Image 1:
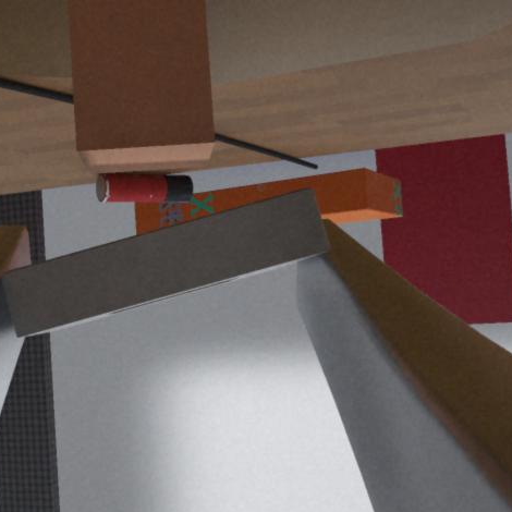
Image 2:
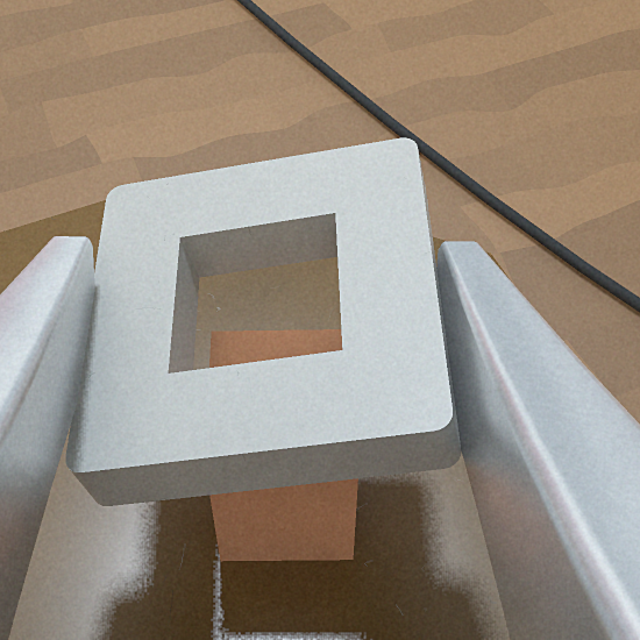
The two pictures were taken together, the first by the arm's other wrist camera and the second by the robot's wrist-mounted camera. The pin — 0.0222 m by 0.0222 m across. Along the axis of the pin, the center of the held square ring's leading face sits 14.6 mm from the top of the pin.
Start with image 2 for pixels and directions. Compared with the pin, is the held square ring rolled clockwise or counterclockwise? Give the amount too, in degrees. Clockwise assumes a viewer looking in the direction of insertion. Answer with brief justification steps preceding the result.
Across its leading end, its midline runs from (112, 352) to (442, 306)
Matched to the pin, that would run from (112, 352) to (442, 306)
So it's rolled about 0°
Final answer: 0 degrees
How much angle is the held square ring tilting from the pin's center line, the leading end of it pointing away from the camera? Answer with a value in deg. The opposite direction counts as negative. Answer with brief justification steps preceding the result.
Leading end at (272, 330)
10 mm back along its center line: (254, 288)
If it were straight, that would be at (270, 286)
The difference has a component of 0.1 px toward the camera
At about 5.96 px/mm, that's 0.1 / 5.96 = 0.0 mm
Its tail end leans asin(0.0 / 10) = 0° that way
Final answer: 0
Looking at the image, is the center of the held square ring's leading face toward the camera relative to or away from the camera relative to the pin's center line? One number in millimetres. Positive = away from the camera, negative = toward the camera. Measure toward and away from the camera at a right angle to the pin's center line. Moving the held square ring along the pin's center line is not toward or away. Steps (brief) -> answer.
Image 2: leading end at (272, 330), pin at (281, 391)
Image 1: leading end at (157, 243), pin at (147, 159)
Let g be the gap along the axis, d the offset away from image 2's camera, and s the offset to the right in image 2
s ≈ -0.9 mm
In image 2 it looks 8.4 mm out along the axis: 0.53 g + 0.85 d = 8.4
In image 1 it looks 14.5 mm out along the axis: 0.98 g + 0.18 d + 0.01 s = 14.5
Solving: g = 14.7 mm, d = 0.7 mm
Final answer: 0.7
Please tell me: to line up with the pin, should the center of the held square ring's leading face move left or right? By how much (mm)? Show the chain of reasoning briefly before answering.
Leading end at (272, 330), pin at (281, 391)
Gap along the axis ≈ 14.6 mm
Pushed straight on, it lands at (275, 387)
Its miss has a component of 5.7 px left
Scale that way ≈ 6.65 px/mm
Offset = 5.7 / 6.65 = 0.9 mm
Final answer: 0.9 mm right
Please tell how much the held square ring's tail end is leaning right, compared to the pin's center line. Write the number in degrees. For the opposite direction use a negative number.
-12
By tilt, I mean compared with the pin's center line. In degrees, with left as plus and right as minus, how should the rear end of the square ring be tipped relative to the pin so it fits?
-12°
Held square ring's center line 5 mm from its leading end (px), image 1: (165, 270)
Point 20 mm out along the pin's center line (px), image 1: (154, 274)
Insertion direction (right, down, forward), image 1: [-0.06, -1.00, 0.05]
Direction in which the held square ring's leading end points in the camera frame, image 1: [-0.27, -0.96, 0.06]
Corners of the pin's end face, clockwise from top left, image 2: (211, 331), (351, 329), (359, 457), (203, 459)
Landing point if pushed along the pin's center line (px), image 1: (152, 159)
